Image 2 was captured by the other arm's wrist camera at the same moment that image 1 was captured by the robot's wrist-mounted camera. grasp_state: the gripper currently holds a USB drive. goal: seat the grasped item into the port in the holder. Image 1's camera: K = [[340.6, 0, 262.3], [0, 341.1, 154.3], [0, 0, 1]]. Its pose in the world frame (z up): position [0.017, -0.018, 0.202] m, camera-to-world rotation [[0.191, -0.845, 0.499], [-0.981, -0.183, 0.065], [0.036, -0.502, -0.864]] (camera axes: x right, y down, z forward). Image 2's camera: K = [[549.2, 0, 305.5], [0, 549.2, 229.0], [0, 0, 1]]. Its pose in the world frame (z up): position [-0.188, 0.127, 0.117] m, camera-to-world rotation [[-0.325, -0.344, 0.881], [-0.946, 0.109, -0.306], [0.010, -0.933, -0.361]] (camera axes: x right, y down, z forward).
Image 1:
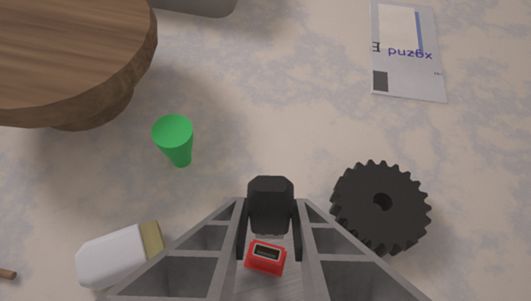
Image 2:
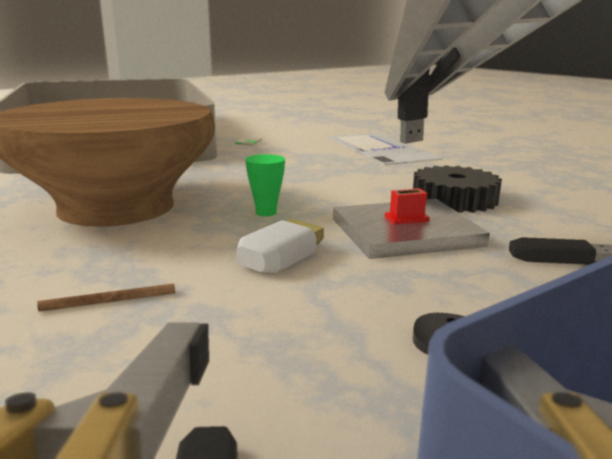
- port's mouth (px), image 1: (266, 252)
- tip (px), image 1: (269, 234)
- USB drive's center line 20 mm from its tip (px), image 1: (269, 217)
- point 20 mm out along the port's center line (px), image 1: (268, 240)
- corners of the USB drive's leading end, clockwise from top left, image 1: (255, 228), (283, 229), (283, 239), (255, 238)
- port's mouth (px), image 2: (408, 191)
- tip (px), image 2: (411, 141)
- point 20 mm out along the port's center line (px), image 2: (411, 155)
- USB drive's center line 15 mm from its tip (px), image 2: (412, 112)
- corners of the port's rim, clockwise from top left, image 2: (396, 191), (417, 189), (421, 192), (400, 194)
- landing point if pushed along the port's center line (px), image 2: (407, 191)
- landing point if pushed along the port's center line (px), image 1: (266, 250)
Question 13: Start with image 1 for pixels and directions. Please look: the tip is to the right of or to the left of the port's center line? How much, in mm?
0 mm
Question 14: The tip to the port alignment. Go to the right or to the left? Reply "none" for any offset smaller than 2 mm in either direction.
none
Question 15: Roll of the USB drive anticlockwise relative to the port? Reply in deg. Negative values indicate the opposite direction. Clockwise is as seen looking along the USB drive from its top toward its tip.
13
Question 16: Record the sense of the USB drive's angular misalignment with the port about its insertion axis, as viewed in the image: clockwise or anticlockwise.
anticlockwise
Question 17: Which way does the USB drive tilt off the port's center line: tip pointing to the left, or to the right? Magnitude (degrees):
3° right
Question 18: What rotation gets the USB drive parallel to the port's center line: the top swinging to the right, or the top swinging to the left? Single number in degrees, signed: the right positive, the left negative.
3
